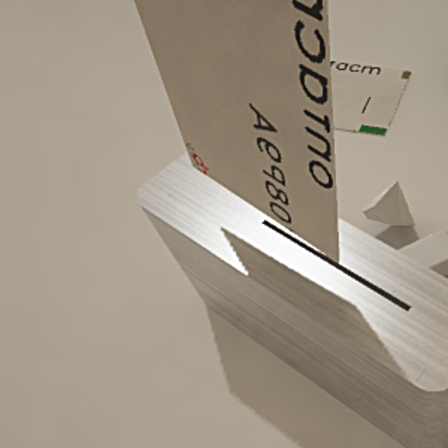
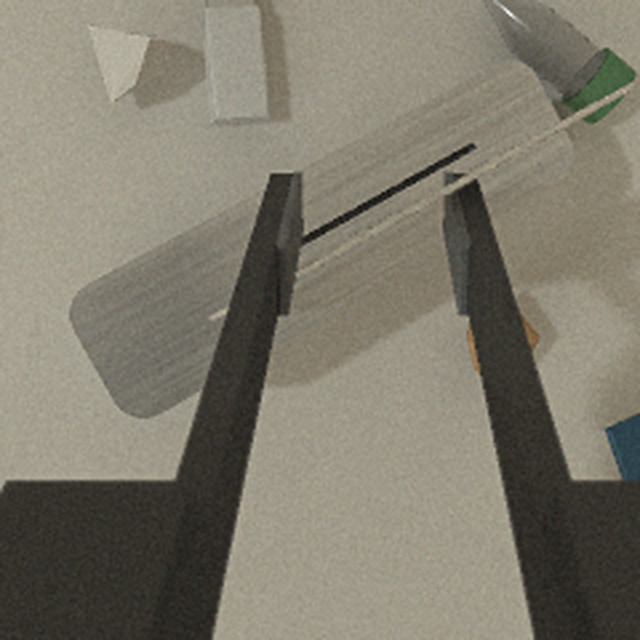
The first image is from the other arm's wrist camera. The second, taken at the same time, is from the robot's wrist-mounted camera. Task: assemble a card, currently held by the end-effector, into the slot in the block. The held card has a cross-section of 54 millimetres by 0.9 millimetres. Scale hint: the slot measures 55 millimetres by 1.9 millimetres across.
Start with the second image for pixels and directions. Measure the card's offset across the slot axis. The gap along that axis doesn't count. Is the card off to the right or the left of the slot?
It's off to the left.
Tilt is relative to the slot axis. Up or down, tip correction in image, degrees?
Up 6°
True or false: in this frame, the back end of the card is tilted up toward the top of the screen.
True
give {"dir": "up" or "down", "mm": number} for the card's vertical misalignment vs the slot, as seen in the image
{"dir": "down", "mm": 12.7}
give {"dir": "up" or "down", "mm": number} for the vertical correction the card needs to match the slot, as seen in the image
{"dir": "up", "mm": 12.7}
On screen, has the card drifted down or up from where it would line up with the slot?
Down
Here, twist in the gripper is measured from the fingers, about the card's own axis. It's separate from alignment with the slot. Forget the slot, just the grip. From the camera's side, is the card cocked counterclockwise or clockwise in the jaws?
counterclockwise
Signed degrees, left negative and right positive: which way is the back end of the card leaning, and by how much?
+2°
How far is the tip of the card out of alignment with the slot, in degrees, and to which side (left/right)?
2 degrees, left
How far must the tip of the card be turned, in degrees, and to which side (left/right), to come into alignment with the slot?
2 degrees, right
